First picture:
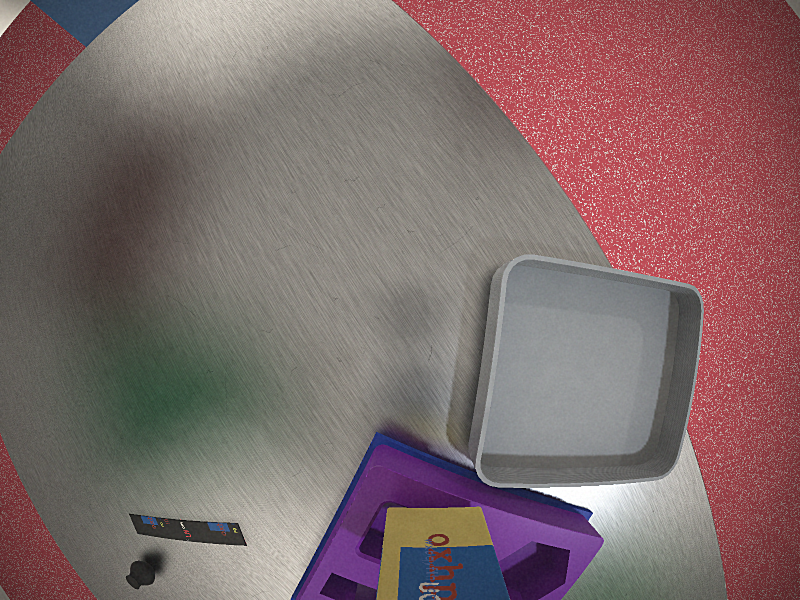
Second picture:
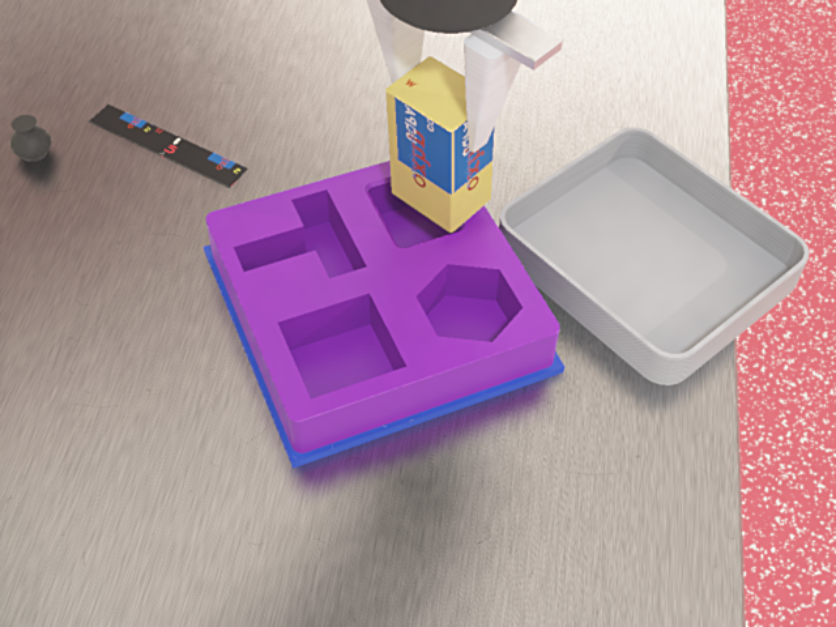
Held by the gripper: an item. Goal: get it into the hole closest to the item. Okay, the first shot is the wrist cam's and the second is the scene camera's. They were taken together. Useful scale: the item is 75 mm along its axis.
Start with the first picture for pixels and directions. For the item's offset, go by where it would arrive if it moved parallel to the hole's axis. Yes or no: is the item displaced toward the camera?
Yes
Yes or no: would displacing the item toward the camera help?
No
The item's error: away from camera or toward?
Toward the camera.
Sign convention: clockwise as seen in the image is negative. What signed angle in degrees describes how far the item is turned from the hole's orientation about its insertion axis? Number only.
24.2
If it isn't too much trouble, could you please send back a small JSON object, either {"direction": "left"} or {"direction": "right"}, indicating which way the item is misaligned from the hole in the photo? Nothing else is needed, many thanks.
{"direction": "right"}
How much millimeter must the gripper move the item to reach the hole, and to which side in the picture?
10 mm to the left
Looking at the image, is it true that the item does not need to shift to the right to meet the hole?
Yes
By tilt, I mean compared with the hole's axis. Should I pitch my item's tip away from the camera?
Yes.
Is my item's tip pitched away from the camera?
No.
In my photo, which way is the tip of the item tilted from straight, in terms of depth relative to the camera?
Toward the camera
